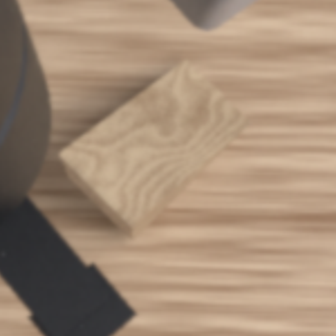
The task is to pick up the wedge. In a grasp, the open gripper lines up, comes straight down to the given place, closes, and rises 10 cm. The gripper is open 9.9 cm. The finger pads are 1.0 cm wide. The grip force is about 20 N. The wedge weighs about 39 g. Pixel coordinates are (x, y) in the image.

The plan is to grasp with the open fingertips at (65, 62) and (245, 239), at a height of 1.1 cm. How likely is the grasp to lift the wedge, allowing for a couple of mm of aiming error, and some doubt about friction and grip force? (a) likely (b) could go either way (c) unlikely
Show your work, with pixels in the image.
Way in: clear.
The fingers overlap it by 2.1 cm from their tips.
Width at the pads: 3.5 cm
Once gripped, the pads press on it head-on.
Weight: about 39 g
Center of mass: (142, 159), 0.7 cm horizontally from the middle of where it's gripped
The pads can hold that.
Answer: a
